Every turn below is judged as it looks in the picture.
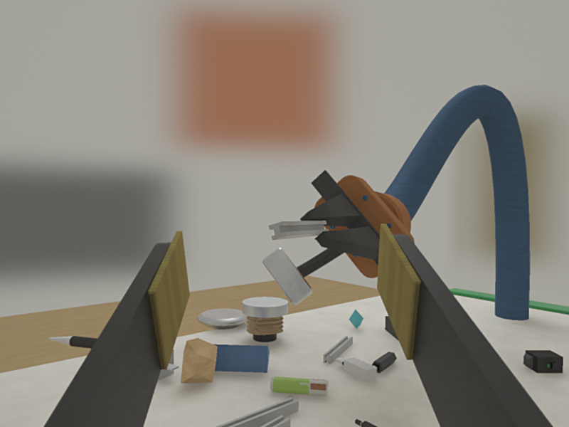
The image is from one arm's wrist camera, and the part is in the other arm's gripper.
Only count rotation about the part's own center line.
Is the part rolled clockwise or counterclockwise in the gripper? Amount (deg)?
clockwise, 24°

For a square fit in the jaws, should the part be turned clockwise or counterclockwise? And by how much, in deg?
counterclockwise, 24°
